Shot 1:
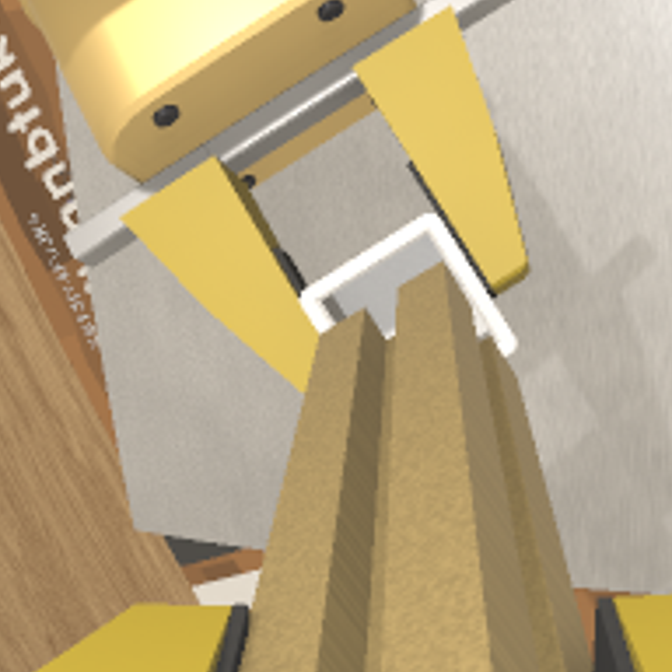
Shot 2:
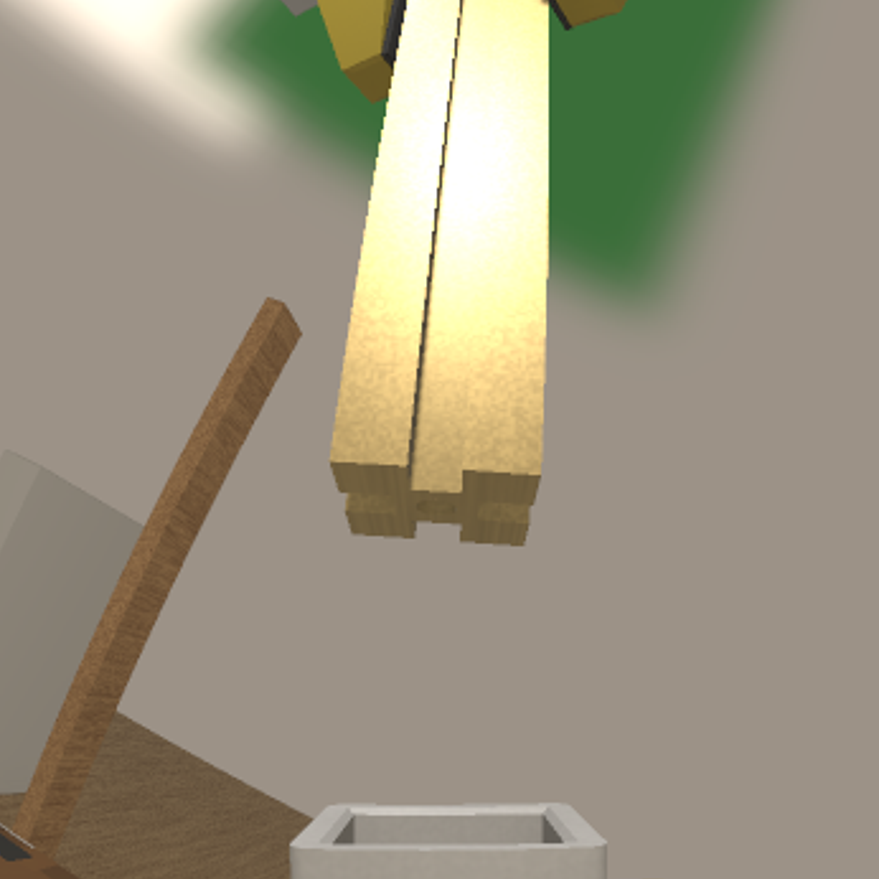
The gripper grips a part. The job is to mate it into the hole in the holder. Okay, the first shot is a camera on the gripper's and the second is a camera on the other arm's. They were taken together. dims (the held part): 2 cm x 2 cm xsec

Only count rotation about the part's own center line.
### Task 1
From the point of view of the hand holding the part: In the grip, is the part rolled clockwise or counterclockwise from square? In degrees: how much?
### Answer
Counterclockwise, 30.4 degrees

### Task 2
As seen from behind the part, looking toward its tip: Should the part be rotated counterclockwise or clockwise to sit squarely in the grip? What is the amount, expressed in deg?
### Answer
Clockwise, 30.4 degrees

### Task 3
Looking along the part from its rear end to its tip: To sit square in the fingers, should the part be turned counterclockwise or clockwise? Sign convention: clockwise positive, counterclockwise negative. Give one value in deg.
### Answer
30.4

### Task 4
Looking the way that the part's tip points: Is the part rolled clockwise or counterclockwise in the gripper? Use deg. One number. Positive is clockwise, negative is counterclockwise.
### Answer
-30.4
